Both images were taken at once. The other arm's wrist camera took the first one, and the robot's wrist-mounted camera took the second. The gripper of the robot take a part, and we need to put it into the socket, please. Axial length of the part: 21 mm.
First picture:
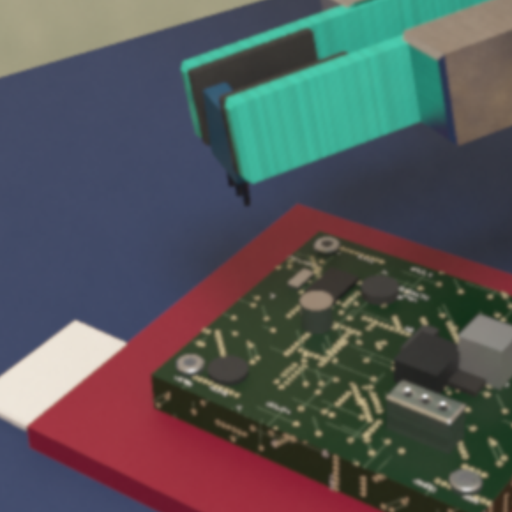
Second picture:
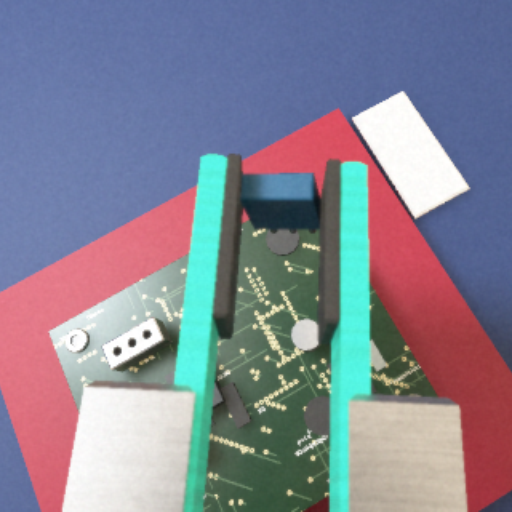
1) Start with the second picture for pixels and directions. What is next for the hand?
Swing the part's back end 2° to the right and 5° toward the bottom of the picture, pivoting on its tip. Turn it 31° anticlockwise, as seen from its back end. Move the part 37.2 mm to the left and 16.6 mm toward the bottom of the picture. Then push it straight in.
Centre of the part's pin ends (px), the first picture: [239, 194]
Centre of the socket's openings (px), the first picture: [425, 399]
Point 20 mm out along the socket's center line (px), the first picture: [427, 307]
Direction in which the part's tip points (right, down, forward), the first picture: [0.16, 0.81, 0.57]
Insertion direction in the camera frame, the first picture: [0.10, 0.85, 0.52]
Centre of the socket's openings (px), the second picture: [132, 342]
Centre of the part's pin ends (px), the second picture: [293, 229]
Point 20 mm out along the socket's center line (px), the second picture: [99, 332]
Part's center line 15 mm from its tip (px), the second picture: [281, 199]
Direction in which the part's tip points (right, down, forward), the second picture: [0.13, 0.46, 0.88]
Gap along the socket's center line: 27.6 mm
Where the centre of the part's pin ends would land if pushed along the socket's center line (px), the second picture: [304, 261]
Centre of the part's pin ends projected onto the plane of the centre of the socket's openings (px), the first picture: [246, 316]
